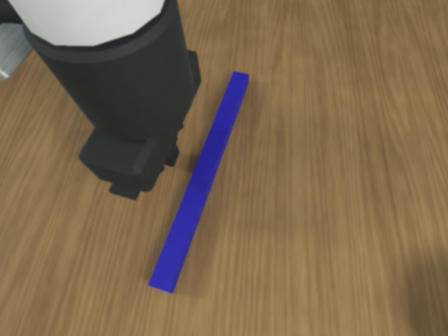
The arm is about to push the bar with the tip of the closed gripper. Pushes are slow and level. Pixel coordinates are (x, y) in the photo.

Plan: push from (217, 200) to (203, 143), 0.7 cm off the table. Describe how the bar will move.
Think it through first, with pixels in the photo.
In the photo, it goes mostly up.
The center of mass is at (207, 165).
The push's line passes through the center of mass.
Pushing up, through the center of mass, slides it with almost no turn.
Answer: It slides along with almost no turn.
